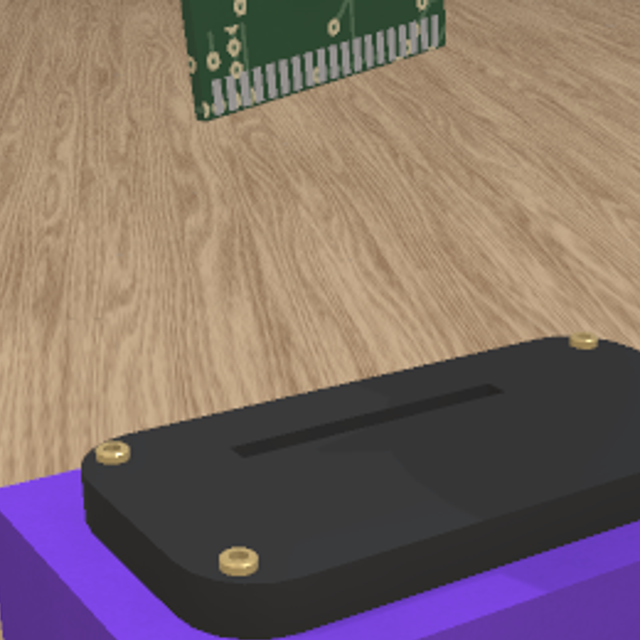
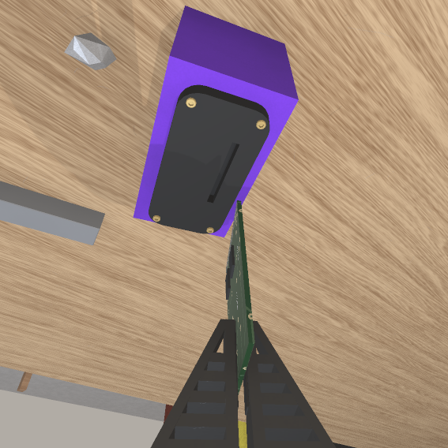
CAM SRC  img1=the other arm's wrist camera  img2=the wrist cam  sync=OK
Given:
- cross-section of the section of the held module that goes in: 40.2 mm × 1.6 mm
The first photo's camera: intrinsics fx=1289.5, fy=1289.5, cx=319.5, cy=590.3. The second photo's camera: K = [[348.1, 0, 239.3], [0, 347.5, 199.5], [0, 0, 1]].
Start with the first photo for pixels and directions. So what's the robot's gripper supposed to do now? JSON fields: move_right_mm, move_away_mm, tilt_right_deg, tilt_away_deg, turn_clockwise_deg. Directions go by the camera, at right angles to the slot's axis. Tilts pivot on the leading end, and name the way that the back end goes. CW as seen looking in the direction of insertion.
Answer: {"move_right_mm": 6.6, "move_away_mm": -0.6, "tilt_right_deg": 5, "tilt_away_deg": 3, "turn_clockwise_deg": 13}
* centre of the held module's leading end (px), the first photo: (329, 81)
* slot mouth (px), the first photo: (374, 418)
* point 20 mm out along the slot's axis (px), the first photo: (379, 271)
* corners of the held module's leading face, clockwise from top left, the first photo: (197, 120), (435, 45), (445, 46), (206, 122)
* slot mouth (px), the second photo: (222, 175)
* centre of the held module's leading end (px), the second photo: (232, 236)
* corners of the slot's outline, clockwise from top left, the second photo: (232, 142), (239, 144), (213, 203), (206, 201)
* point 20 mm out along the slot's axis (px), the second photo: (220, 203)
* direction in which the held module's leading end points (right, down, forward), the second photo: [-0.06, -0.65, 0.76]
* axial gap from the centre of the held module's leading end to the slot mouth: 42.3 mm
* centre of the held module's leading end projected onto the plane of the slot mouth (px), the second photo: (233, 170)
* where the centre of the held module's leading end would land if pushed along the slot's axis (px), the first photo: (324, 415)
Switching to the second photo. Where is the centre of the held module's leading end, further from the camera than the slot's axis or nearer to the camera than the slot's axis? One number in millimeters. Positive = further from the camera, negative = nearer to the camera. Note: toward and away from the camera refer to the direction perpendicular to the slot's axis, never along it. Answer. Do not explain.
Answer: -3.6
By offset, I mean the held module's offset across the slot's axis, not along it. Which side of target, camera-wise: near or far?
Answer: Near.
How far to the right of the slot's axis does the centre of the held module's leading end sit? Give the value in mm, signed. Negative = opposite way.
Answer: +5.6
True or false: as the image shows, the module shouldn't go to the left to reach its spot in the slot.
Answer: False
